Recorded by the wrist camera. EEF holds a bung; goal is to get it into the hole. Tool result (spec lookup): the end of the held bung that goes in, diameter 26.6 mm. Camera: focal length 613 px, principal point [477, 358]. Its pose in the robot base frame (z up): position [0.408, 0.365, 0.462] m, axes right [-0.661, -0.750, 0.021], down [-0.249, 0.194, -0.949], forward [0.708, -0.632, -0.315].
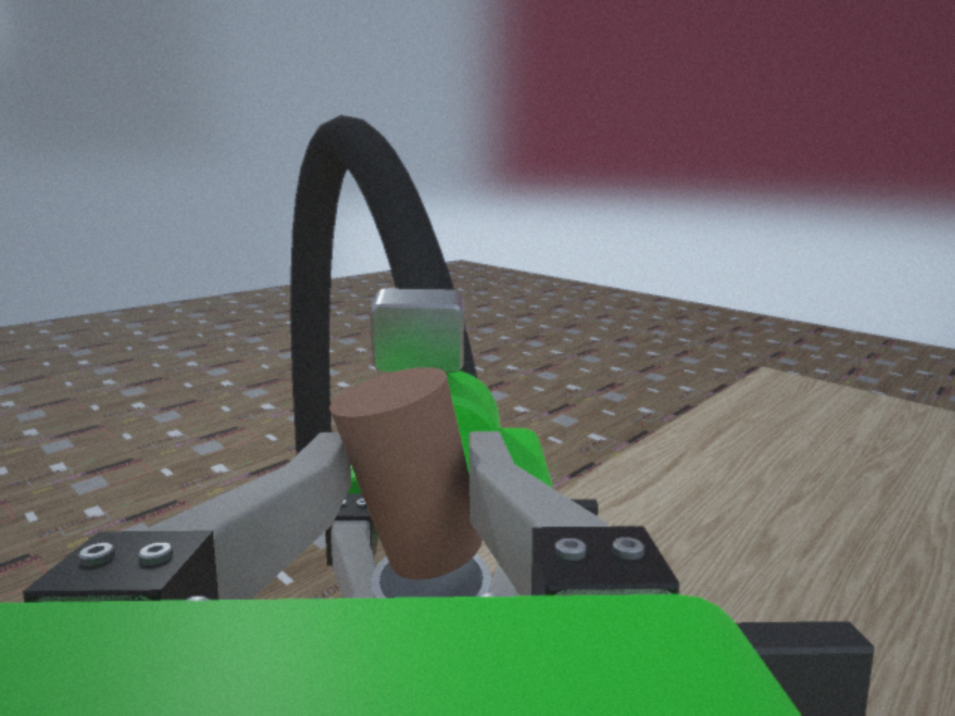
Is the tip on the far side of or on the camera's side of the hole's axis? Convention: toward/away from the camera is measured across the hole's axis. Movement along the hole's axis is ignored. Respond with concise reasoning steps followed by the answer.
Tip at [436, 547], hole at [431, 577]
Gap along the axis ≈ 10.7 mm
Pushed straight in, it lands at [436, 582]
Its miss has a component of 5.5 px towards the camera
Scale that way ≈ 2.5 px/mm
Offset = 5.5 / 2.5 = 2.2 mm
=> Camera's side

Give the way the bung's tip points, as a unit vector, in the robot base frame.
[-0.18, -0.18, -0.97]

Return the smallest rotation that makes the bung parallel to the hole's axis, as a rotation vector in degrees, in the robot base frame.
[10, -11, 0]

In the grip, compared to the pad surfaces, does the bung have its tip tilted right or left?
Right

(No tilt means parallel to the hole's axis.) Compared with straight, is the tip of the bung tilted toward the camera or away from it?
The tip is tilted 2° toward the camera.

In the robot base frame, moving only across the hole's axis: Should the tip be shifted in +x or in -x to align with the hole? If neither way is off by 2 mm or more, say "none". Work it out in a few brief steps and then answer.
Move right ≈ -1.2 mm, along [-0.61, -0.79, 0.00]
Move away from the camera ≈ 2.2 mm, along [0.79, -0.61, 0.00]
x: -1.2 × -0.61 + 2.2 × 0.79 = 2.5 mm
=> +x

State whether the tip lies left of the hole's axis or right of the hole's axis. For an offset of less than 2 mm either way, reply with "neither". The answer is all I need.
neither

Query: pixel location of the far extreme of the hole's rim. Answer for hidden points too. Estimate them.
[431, 545]

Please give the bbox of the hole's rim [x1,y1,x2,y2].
[379, 546, 482, 613]

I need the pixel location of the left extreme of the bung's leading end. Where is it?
[389, 559]

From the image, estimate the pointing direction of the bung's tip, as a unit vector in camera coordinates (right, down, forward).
[0.23, 0.93, 0.29]

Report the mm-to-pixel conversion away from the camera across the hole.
2.5

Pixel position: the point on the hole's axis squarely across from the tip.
[431, 542]
